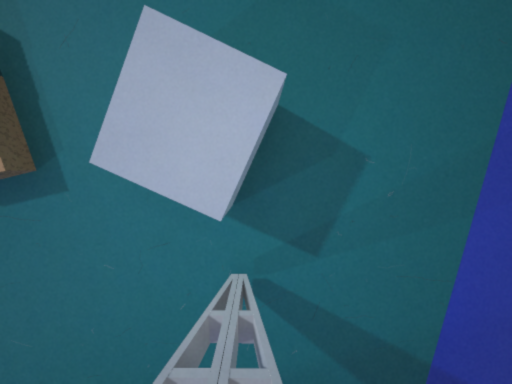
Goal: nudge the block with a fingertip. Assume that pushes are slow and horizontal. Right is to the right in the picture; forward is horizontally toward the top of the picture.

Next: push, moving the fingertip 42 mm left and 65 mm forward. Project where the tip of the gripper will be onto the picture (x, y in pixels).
(145, 145)

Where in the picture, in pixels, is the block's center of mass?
(198, 128)

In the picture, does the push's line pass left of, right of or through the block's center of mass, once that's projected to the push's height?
Left of it

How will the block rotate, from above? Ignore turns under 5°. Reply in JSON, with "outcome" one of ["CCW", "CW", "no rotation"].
{"outcome": "CW"}
